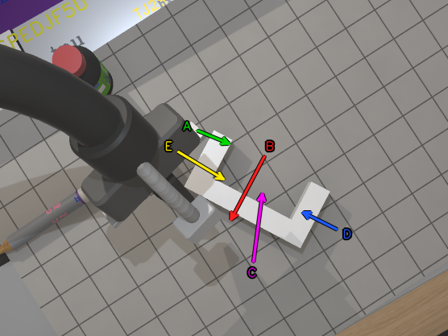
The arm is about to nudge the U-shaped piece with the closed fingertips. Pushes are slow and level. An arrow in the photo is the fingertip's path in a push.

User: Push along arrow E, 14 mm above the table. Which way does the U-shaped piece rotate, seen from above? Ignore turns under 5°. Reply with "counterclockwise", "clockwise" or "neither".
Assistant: neither
